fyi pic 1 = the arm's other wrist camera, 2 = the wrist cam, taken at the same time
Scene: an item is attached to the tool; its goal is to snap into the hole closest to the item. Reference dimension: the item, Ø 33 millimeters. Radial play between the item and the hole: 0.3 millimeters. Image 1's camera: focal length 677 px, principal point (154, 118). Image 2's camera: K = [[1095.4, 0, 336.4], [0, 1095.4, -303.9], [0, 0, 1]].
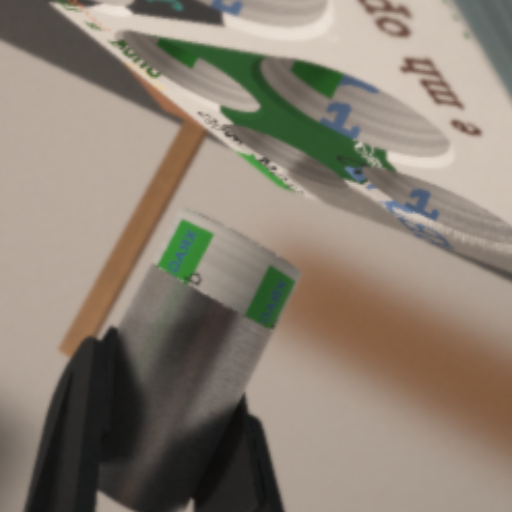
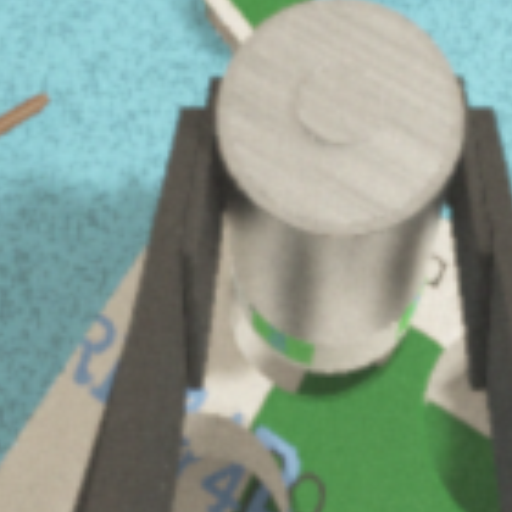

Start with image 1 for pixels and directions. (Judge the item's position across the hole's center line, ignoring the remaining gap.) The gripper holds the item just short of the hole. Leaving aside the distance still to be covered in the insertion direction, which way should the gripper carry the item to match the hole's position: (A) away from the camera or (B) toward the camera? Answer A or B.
A
